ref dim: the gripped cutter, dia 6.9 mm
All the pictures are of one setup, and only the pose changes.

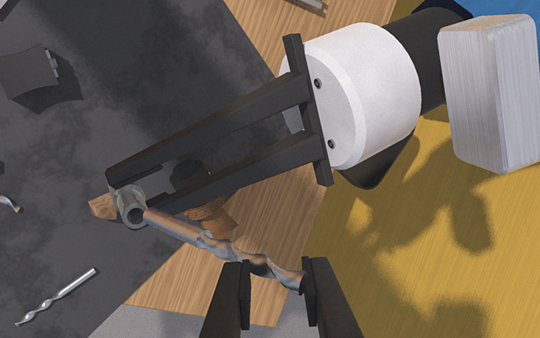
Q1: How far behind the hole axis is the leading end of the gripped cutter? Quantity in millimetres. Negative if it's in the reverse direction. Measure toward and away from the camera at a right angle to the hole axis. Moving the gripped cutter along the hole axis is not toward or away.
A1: -0.4
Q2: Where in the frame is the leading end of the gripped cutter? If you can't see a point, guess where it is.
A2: [149, 215]
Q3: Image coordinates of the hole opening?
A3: [136, 216]
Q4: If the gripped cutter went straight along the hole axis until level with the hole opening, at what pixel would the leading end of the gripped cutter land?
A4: [147, 210]
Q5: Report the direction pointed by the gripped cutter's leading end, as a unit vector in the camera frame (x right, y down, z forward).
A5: [-0.68, -0.16, 0.72]

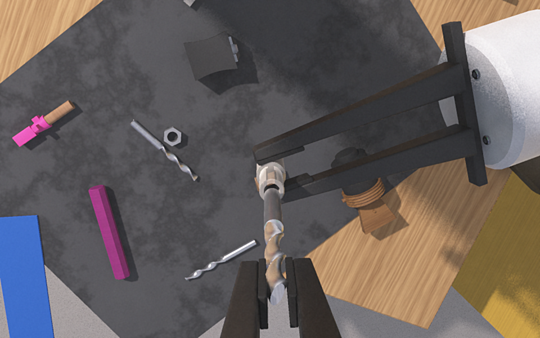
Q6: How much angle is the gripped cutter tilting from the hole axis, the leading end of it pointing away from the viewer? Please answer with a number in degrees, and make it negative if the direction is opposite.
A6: 0
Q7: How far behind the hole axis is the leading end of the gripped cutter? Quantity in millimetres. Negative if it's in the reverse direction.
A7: 0.0
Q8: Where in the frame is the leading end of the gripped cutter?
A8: [272, 195]
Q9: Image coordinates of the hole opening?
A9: [271, 191]
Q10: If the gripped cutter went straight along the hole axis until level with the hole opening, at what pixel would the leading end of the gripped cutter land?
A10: [271, 191]
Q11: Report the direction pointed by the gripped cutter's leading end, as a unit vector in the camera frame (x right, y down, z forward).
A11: [-0.01, -0.27, 0.96]

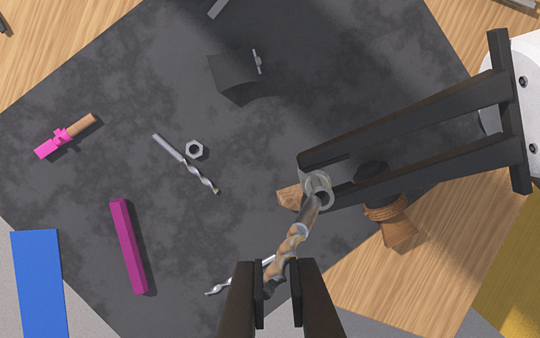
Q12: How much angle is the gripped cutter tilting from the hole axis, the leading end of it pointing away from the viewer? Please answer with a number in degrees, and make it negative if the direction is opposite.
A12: 5
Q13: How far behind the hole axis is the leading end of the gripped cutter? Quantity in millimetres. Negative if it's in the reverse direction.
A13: 0.2
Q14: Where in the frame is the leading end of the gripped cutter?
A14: [313, 202]
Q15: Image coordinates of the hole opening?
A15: [321, 198]
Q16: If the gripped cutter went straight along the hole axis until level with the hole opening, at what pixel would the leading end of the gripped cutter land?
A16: [313, 201]
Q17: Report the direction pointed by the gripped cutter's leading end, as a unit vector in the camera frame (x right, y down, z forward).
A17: [0.22, -0.22, 0.95]

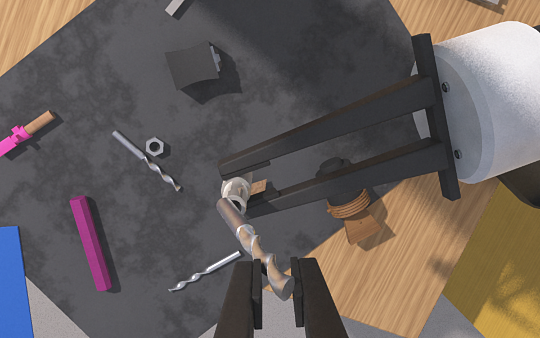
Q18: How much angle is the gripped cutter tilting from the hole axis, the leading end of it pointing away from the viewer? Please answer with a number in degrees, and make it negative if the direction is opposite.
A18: 6
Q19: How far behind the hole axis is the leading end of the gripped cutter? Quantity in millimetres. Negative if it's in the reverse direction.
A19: -0.8
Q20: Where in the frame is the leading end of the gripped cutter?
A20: [224, 205]
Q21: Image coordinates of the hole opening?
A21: [233, 207]
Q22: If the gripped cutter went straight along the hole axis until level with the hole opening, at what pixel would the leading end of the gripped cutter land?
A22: [224, 204]
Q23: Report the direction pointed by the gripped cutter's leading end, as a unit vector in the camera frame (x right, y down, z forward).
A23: [-0.29, -0.21, 0.93]

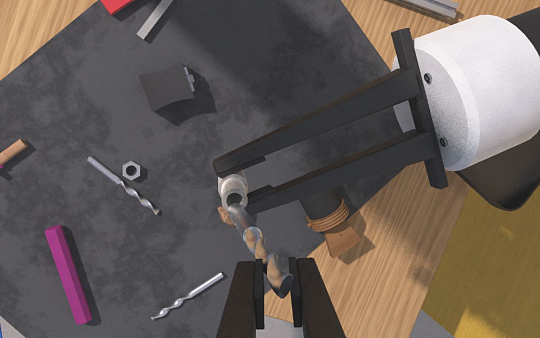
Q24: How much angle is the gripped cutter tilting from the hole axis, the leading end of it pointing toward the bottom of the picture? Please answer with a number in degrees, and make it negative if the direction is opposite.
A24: 1
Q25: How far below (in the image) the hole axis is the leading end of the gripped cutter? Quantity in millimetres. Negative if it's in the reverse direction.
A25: 4.0
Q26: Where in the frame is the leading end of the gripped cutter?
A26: [235, 210]
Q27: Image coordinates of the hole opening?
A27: [234, 200]
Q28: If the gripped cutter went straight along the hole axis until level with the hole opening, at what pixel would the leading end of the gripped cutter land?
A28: [235, 210]
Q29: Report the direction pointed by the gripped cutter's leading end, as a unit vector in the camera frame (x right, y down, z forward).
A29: [-0.22, -0.17, 0.96]

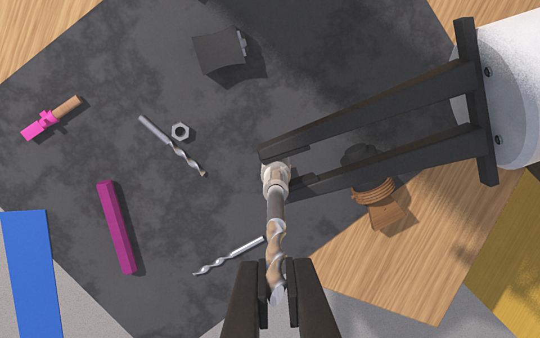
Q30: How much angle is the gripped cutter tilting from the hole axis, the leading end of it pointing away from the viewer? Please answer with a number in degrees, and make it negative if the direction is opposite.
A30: 0
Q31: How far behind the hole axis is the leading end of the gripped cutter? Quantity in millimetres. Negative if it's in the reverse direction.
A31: 0.0
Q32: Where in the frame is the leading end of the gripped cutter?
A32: [275, 192]
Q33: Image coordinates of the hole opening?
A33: [275, 191]
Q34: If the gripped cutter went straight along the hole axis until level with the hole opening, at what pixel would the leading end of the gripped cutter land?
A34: [275, 191]
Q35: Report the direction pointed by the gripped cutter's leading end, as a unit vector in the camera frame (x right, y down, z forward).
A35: [0.01, -0.29, 0.96]

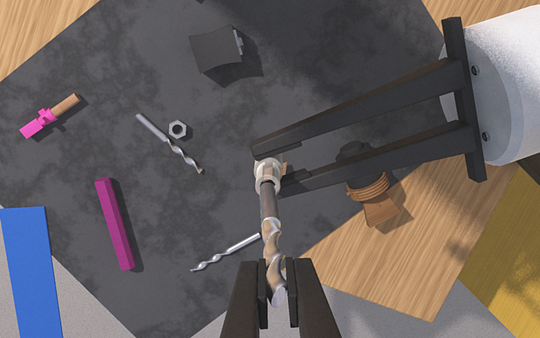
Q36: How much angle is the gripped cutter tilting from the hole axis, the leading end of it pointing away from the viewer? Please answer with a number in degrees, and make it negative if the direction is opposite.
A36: -1
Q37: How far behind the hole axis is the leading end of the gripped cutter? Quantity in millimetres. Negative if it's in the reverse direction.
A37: -1.4
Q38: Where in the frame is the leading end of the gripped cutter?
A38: [267, 189]
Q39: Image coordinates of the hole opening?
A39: [267, 187]
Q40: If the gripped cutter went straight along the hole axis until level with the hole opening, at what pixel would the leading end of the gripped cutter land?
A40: [267, 184]
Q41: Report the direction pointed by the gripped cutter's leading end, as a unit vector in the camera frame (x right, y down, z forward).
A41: [-0.04, -0.31, 0.95]
